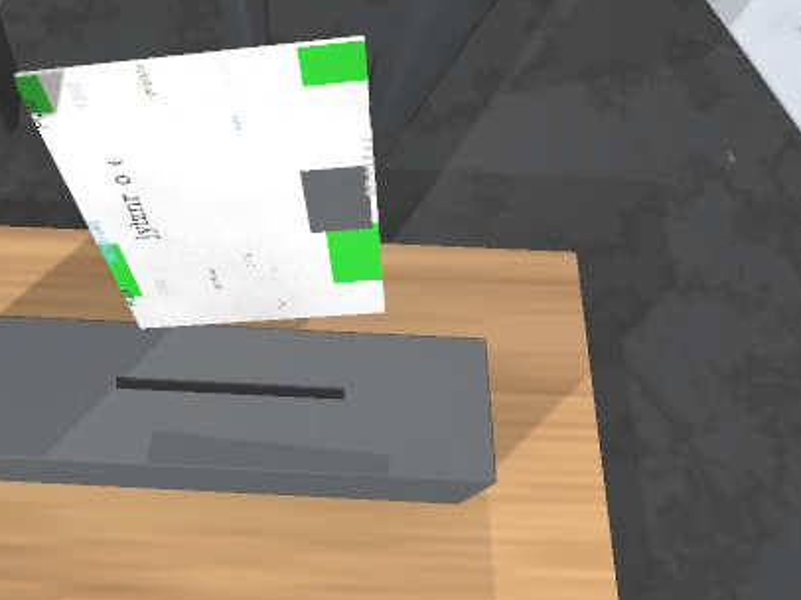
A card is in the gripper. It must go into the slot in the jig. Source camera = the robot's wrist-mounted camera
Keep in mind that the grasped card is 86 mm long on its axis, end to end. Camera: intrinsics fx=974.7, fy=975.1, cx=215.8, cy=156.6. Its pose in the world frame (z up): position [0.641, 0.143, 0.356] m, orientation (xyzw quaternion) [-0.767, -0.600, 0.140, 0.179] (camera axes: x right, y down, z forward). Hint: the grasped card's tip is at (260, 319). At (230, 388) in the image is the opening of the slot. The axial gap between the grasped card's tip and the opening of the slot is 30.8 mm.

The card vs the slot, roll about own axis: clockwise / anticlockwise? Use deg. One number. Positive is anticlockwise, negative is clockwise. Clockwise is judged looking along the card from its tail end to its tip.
3
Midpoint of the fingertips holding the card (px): (194, 107)
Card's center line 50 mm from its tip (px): (223, 191)

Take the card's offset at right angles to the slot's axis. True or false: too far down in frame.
False

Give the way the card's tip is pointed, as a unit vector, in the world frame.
[0.22, 0.12, -0.97]

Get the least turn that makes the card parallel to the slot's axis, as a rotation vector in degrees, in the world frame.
[-7, 12, 0]
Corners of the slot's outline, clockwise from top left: (116, 376), (345, 387), (345, 399), (115, 388)

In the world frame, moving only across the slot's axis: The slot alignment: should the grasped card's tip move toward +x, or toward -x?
+x
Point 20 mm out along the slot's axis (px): (231, 367)
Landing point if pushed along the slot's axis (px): (255, 355)

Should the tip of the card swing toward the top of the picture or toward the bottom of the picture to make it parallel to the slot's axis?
Up

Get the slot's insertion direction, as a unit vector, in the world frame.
[0.00, 0.00, -1.00]

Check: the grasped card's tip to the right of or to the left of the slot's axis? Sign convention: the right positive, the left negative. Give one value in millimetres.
6.3

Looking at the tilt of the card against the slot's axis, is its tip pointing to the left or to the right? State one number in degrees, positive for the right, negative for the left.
10
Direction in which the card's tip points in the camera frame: [0.17, 0.59, 0.79]
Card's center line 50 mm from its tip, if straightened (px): (272, 234)
